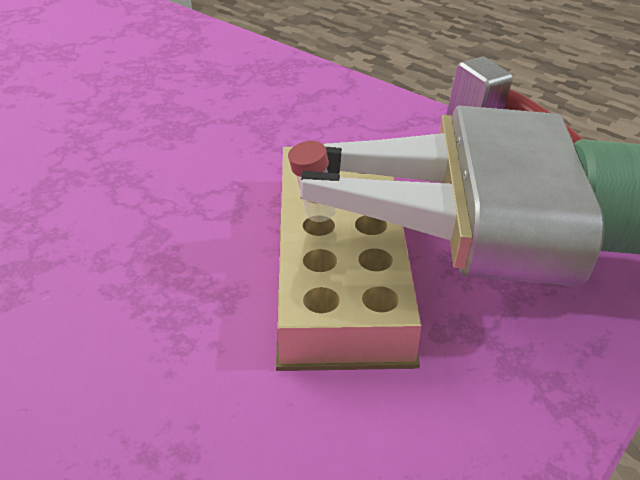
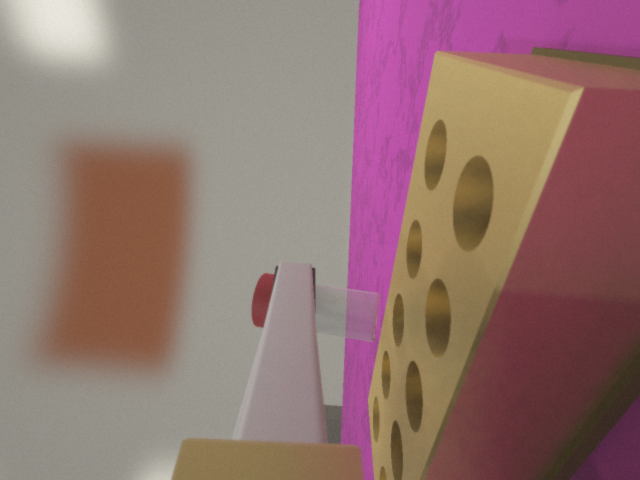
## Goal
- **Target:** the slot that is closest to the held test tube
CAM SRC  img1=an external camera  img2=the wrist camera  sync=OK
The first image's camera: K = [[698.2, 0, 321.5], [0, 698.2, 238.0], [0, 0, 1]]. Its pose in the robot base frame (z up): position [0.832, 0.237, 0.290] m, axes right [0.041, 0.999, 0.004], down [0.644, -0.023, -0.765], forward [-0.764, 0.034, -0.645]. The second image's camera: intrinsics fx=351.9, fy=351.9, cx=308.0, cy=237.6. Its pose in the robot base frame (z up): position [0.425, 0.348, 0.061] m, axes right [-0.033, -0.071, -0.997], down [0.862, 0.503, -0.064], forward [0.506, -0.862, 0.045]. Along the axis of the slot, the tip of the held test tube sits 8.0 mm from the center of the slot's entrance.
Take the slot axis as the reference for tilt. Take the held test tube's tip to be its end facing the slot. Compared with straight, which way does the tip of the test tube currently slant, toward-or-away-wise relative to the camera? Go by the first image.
Away from the camera
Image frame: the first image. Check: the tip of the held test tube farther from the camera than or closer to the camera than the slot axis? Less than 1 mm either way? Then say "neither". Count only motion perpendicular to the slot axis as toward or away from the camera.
Farther
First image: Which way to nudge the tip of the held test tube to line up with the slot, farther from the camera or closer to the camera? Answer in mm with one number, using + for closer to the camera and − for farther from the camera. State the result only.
1.8
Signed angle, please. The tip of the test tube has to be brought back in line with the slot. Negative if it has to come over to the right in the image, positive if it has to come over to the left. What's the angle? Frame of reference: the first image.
10°
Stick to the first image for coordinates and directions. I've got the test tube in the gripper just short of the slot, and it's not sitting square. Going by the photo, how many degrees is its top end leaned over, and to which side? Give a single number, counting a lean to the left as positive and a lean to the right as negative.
10°
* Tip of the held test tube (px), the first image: (321, 212)
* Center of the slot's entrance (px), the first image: (318, 225)
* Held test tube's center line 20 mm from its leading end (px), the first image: (314, 186)
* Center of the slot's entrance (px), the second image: (398, 319)
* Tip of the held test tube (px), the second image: (376, 317)
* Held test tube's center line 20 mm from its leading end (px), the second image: (322, 309)
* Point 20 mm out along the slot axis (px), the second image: (343, 315)
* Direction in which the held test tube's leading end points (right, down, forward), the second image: [0.97, 0.11, -0.23]
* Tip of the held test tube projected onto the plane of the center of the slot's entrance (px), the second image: (399, 319)
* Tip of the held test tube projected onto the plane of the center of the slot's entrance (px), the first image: (321, 223)
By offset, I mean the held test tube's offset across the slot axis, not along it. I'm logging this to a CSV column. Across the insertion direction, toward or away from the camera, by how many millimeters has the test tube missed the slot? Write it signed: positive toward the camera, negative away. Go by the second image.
2.3
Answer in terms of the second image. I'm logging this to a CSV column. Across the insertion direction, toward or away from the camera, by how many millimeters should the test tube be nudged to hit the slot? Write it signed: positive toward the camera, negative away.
-2.3
